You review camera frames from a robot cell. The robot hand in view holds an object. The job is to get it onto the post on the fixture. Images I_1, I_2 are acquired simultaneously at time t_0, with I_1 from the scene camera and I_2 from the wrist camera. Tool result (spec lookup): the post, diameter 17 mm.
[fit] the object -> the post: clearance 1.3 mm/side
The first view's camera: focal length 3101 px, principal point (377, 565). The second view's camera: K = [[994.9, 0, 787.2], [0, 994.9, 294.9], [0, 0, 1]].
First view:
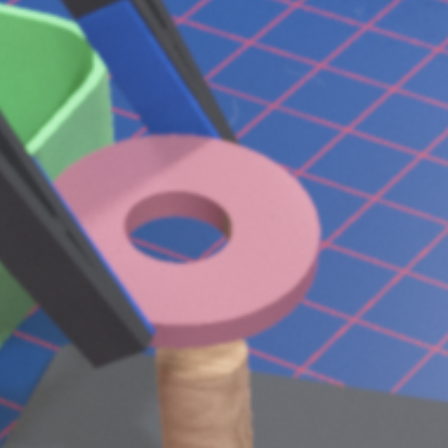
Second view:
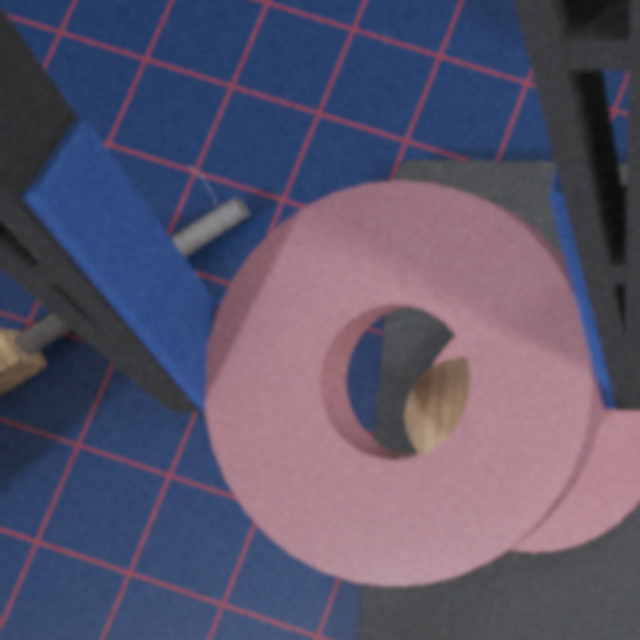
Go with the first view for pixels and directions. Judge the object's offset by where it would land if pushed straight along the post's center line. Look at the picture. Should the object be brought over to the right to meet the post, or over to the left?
right
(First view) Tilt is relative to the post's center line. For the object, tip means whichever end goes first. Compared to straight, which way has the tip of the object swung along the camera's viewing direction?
Away from the camera
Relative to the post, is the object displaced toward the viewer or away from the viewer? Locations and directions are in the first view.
Away from the viewer
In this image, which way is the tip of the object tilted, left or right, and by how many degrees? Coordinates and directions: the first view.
Left, 4 degrees
